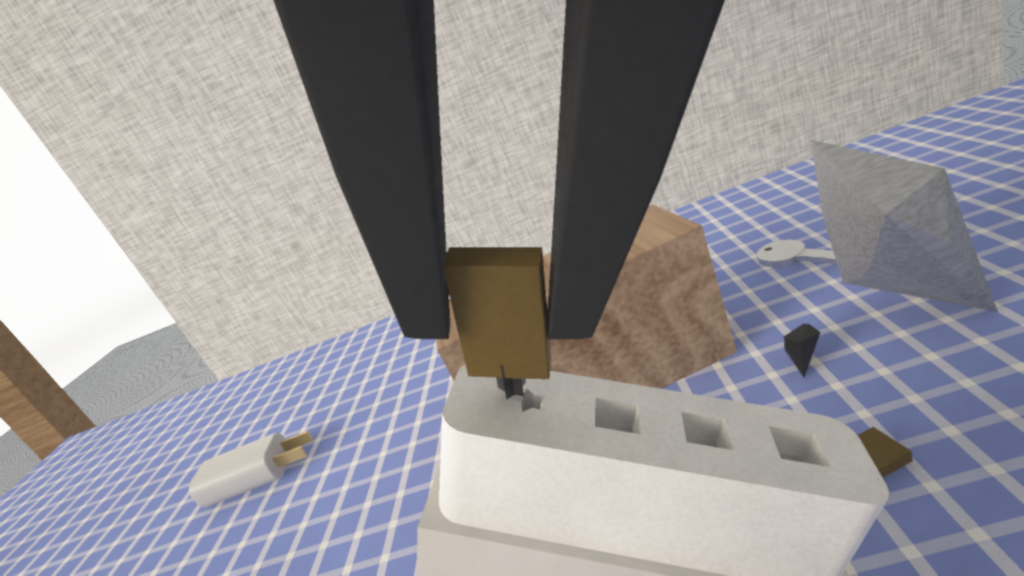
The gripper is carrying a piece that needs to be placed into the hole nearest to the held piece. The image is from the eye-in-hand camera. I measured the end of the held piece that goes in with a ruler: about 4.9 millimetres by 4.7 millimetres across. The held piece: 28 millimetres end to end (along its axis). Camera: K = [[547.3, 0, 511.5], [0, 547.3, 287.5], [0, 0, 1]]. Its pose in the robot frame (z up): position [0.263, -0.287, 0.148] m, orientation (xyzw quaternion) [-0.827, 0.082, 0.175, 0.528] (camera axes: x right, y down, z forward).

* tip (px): (513, 389)
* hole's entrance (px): (530, 400)
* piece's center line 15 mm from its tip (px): (503, 324)
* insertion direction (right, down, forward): [-0.09, 0.87, 0.48]
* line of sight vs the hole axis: 50°
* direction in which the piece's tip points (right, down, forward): [0.10, 0.76, 0.64]
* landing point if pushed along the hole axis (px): (512, 393)
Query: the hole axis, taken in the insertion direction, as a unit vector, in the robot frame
[-0.46, 0.05, -0.89]
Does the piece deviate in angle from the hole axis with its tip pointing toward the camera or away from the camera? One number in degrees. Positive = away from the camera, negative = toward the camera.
+13
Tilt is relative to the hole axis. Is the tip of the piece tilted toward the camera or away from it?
away
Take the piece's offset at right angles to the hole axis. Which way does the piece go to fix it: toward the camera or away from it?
Toward the camera, 1.2 mm.
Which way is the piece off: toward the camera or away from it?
Away from the camera, 1.2 mm.
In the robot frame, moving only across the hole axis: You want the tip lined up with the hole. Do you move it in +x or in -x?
+x
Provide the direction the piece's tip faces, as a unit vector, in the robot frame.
[-0.28, 0.25, -0.93]
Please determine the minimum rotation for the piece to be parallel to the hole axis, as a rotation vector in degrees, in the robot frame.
[-10, 10, 6]
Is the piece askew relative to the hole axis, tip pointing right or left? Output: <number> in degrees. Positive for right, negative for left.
+10
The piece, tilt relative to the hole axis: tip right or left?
right
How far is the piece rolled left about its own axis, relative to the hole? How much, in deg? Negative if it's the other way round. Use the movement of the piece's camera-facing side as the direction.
-1
